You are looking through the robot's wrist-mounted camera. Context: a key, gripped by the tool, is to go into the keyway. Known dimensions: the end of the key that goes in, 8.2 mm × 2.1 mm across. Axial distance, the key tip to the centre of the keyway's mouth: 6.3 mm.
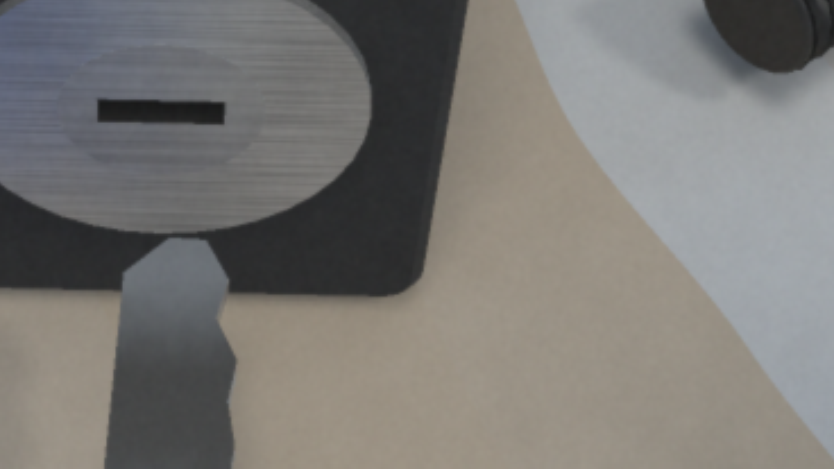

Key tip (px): (187, 247)
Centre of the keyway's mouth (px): (161, 111)
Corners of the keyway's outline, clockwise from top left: (96, 98), (225, 101), (224, 124), (97, 121)
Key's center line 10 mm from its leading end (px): (177, 377)
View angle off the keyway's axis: 52 degrees
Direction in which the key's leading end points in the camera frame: [0.07, -0.71, 0.71]
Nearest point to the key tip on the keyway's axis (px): (158, 187)
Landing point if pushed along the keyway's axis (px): (188, 172)

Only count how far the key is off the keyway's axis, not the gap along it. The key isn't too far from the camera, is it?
Yes, it is.

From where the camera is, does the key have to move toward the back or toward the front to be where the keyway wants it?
front

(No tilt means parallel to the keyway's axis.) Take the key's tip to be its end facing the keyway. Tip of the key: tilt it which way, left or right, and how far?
3° to the left

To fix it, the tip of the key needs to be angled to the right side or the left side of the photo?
It needs to be angled to the left side.
